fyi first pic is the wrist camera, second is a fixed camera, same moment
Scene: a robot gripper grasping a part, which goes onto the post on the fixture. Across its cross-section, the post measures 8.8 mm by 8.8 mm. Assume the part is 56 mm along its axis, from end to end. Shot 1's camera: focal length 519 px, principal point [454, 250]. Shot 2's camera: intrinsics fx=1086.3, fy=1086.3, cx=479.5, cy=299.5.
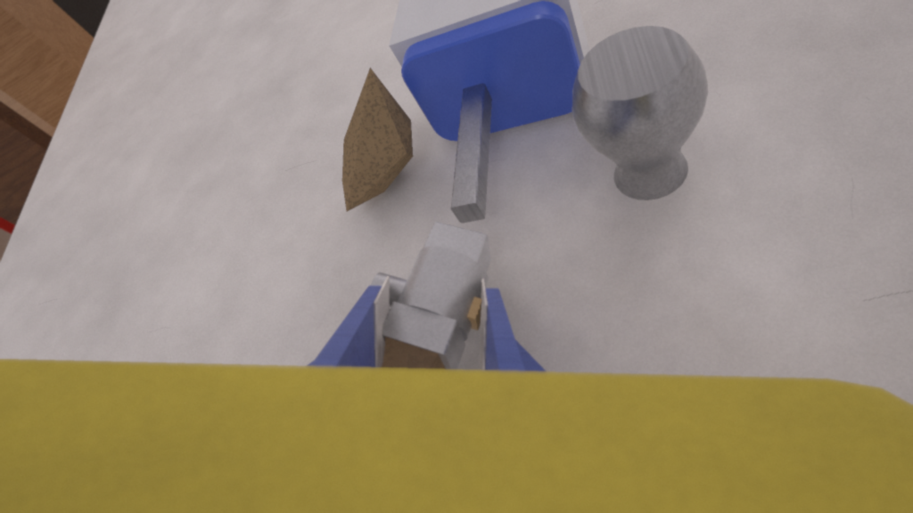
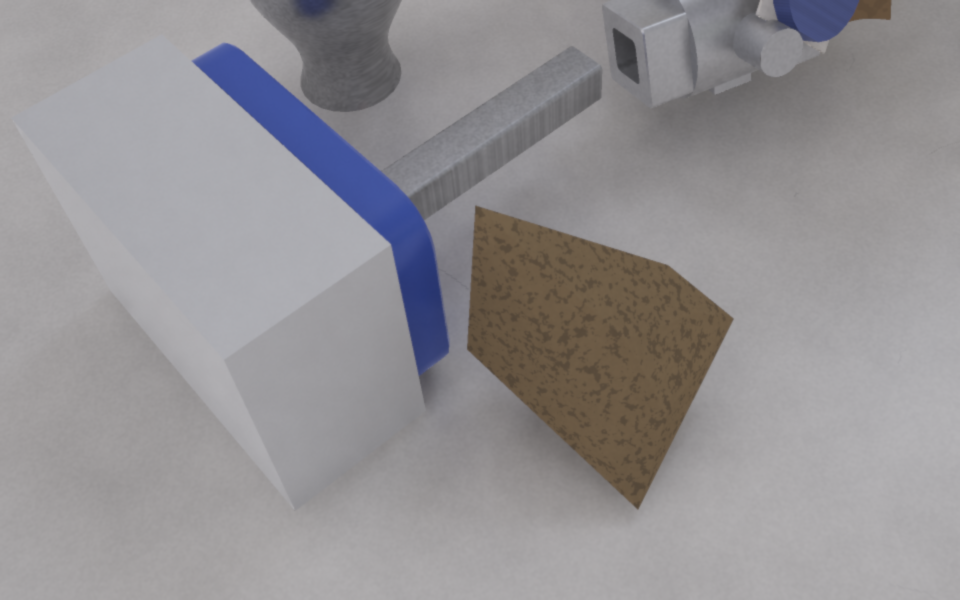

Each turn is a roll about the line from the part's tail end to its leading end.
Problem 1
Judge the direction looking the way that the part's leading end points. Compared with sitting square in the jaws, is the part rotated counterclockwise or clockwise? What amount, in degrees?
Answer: Counterclockwise, 7°
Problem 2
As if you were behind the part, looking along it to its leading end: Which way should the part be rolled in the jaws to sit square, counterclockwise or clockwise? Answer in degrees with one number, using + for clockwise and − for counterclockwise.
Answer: 7
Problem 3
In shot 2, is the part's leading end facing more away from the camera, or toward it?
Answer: Toward
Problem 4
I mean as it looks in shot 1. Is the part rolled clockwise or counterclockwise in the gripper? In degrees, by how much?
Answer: Counterclockwise, 7°
